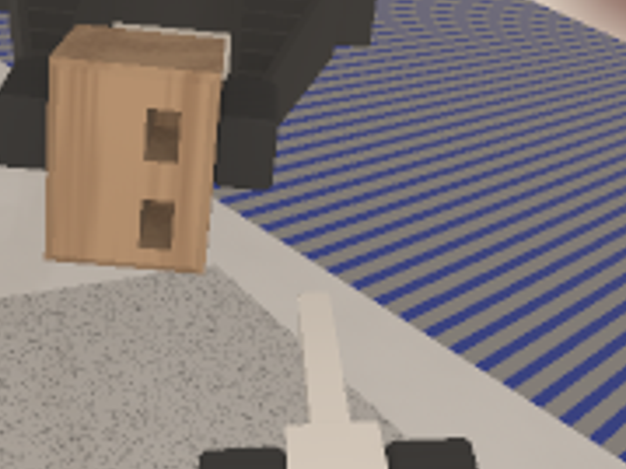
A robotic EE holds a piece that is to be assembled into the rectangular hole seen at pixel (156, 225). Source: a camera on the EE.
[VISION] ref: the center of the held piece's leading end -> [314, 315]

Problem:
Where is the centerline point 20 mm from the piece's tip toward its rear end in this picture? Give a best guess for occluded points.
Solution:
[322, 382]
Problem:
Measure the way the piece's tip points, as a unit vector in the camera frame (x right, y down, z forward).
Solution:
[-0.01, -0.39, 0.92]
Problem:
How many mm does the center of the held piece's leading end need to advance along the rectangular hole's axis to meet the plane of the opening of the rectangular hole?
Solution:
10.8 mm
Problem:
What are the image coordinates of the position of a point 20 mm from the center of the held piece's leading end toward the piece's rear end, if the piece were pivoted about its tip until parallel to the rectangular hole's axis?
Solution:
[322, 382]
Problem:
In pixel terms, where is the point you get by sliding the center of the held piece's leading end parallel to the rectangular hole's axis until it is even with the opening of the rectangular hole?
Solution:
[310, 285]
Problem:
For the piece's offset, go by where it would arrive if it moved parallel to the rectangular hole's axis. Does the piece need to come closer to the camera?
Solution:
Yes.
